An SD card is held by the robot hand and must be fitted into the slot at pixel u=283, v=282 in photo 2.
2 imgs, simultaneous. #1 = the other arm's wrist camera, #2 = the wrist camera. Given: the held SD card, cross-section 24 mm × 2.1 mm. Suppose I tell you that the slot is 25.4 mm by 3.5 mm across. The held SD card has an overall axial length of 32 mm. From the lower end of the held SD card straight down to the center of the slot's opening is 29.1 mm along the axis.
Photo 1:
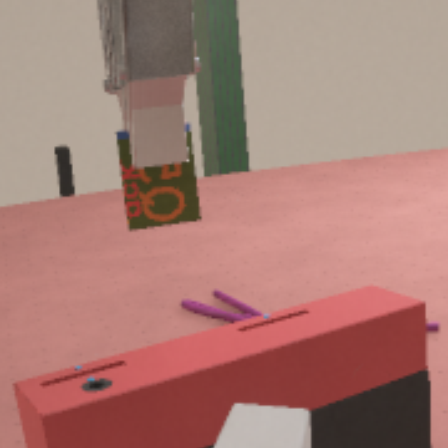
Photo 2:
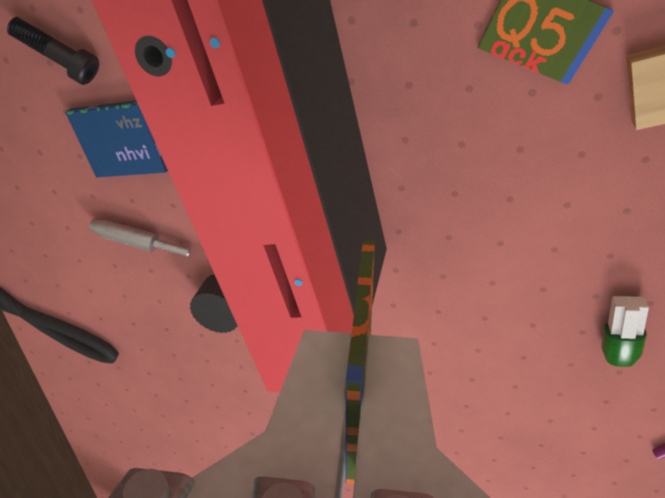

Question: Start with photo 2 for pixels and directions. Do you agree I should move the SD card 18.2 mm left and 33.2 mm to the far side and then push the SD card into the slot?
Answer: Not yet. Swing the SD card's rear end 6.0° left, pivoting on its leading end. Roll it 13.5° counterclockwise, as seen from its rear end. Then make that move, and push it straight in.
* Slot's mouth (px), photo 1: [274, 320]
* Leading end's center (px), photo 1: [164, 225]
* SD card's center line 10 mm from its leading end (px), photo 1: [161, 194]
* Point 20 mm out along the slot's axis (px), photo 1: [269, 258]
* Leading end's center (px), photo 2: [367, 291]
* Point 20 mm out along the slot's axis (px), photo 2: [258, 333]
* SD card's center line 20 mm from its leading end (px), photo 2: [359, 372]
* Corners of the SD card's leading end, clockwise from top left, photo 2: [363, 239], [375, 240], [370, 337], [360, 336]
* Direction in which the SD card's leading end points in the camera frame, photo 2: [0.12, -0.58, 0.81]
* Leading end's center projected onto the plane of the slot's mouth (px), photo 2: [389, 213]
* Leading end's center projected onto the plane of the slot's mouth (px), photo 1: [174, 310]
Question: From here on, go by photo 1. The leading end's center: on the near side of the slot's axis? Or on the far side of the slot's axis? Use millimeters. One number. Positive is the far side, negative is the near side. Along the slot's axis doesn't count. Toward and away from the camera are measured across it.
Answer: 21.0
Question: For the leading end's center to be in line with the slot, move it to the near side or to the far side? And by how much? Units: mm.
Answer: 21.0 mm to the near side
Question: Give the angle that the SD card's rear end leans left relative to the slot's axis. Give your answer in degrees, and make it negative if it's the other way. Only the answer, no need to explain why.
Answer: 1.4
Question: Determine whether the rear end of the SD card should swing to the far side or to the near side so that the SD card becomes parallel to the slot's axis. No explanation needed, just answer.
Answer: Near side
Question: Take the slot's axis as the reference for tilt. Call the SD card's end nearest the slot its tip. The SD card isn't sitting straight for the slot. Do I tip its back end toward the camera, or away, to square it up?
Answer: Toward
